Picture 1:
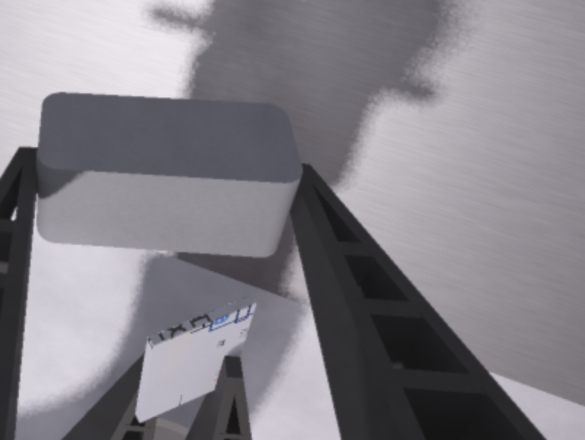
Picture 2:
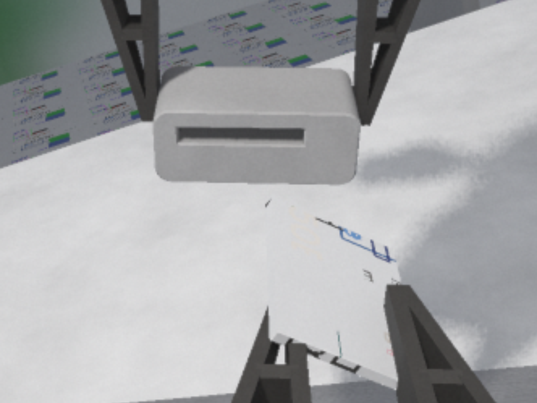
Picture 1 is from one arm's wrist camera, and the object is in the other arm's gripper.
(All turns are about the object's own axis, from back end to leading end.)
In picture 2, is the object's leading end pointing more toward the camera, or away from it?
away
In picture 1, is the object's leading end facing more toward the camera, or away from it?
toward
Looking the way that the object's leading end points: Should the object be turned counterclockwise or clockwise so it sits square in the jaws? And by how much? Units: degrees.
26.6 degrees counterclockwise
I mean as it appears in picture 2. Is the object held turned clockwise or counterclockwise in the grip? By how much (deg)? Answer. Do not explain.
26.6 degrees clockwise
